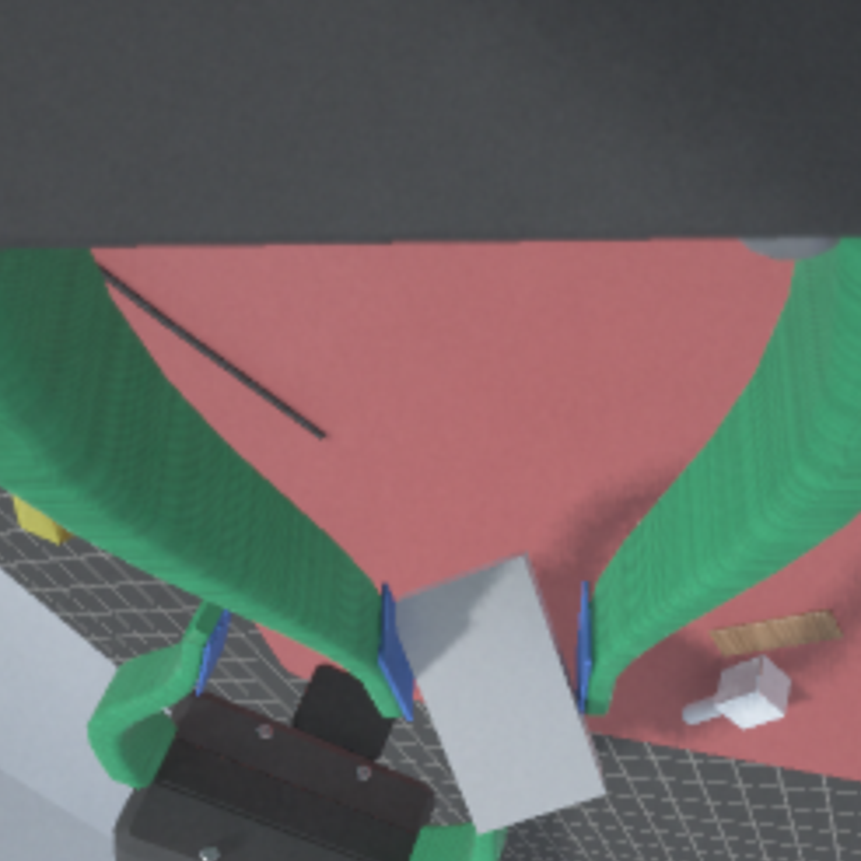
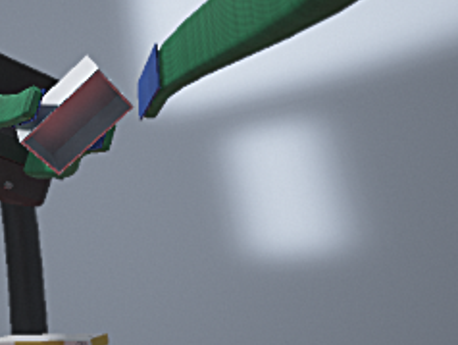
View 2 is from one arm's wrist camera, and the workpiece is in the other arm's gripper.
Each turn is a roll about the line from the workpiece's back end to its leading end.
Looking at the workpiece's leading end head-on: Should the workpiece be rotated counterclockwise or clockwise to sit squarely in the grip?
Counterclockwise

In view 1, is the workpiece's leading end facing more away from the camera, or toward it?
Away

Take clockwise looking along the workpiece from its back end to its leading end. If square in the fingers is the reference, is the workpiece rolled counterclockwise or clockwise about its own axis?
Counterclockwise
